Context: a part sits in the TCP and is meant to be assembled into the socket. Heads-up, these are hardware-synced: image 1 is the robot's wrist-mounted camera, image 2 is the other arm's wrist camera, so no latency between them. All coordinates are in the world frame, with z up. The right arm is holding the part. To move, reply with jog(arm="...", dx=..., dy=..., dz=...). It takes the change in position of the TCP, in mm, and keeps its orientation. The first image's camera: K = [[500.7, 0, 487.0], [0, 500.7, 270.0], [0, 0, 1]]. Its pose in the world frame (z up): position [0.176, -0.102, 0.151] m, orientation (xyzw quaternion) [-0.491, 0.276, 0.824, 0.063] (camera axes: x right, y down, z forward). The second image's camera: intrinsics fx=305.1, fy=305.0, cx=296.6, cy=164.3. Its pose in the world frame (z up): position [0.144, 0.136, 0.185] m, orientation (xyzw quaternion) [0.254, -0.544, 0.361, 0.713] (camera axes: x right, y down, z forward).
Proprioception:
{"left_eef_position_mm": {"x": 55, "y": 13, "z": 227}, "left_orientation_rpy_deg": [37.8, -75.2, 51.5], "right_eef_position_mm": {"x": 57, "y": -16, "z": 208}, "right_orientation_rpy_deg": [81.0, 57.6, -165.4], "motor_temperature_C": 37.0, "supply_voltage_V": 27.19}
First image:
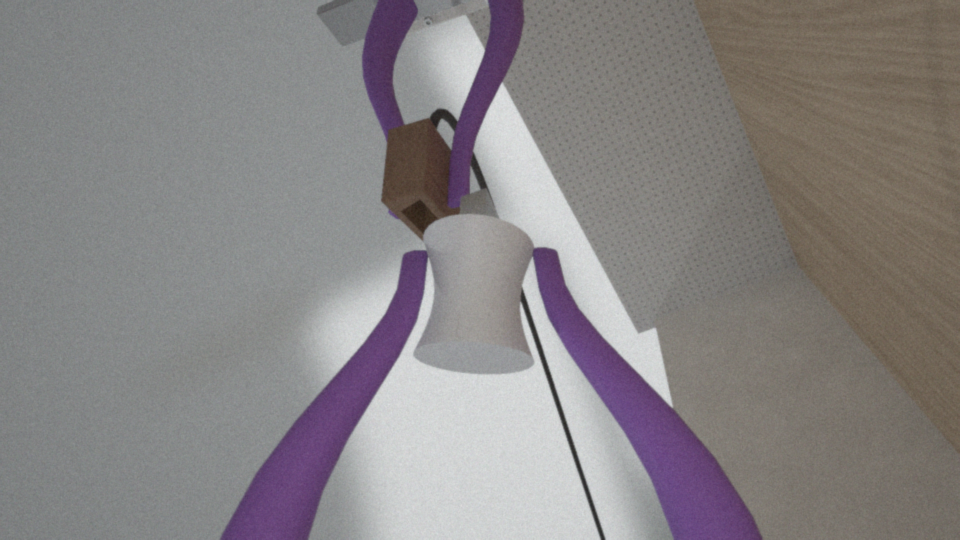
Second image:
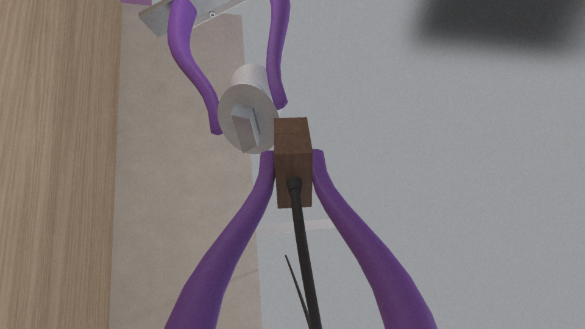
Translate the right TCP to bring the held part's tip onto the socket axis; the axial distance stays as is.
jog(arm="right", dx=-1, dy=4, dz=24)
